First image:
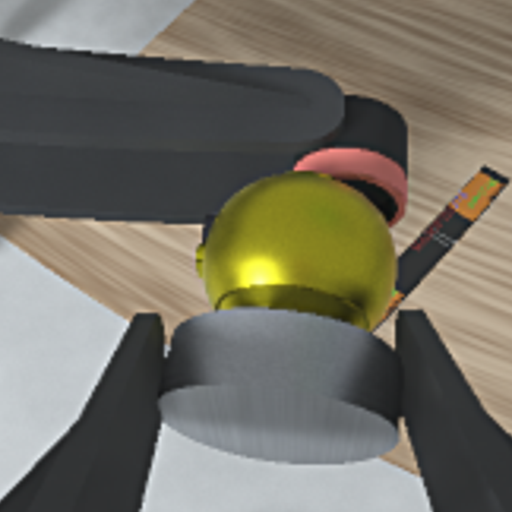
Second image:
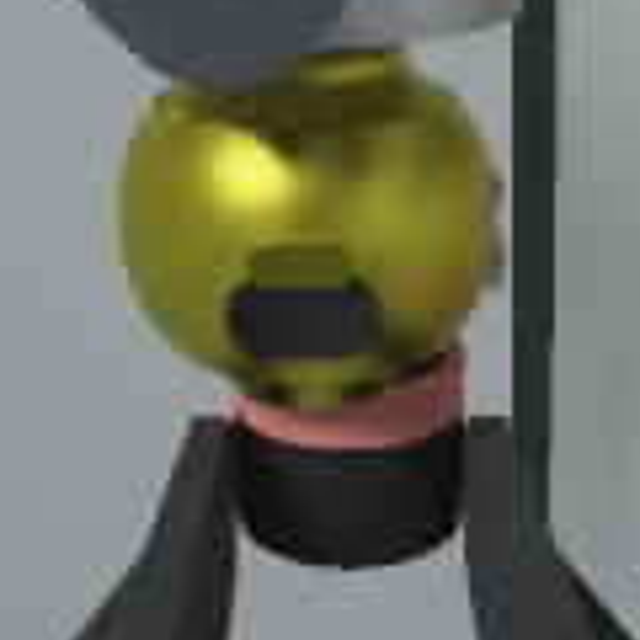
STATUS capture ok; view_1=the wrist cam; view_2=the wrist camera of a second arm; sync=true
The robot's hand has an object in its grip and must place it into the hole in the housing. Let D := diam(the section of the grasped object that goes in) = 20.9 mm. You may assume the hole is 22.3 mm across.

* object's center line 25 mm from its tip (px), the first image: (296, 285)

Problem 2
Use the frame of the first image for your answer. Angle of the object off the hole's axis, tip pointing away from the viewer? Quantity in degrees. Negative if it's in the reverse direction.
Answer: 1
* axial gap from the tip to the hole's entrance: 0.4 mm
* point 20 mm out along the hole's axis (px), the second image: (348, 193)
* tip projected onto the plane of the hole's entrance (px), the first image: (309, 194)
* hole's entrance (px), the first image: (347, 206)
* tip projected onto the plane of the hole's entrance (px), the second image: (313, 376)
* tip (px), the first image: (309, 195)
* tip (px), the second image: (313, 373)
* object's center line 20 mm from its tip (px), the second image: (307, 213)

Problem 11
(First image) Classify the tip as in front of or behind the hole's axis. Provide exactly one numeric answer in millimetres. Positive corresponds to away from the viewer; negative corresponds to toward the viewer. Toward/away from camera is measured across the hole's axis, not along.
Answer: -4.1

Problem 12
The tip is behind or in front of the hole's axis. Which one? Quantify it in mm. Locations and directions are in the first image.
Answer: 4.1 mm in front
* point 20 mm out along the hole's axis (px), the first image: (341, 278)

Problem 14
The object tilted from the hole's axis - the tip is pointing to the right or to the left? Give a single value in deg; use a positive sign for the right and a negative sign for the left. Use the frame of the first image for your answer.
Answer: 1
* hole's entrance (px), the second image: (349, 347)

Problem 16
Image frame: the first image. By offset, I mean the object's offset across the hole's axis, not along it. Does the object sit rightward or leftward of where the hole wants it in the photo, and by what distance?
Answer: Leftward, 9.3 mm

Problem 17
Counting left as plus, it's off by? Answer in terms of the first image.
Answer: 9.3 mm
